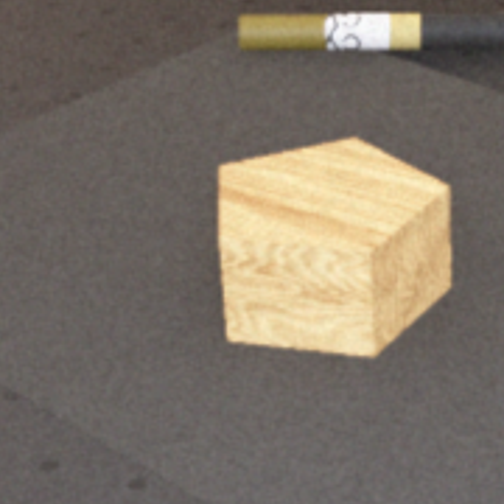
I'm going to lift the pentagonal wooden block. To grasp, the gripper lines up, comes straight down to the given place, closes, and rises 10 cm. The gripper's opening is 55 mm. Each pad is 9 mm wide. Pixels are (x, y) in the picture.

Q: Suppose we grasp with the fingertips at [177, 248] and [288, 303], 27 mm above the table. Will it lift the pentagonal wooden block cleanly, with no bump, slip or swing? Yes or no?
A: No
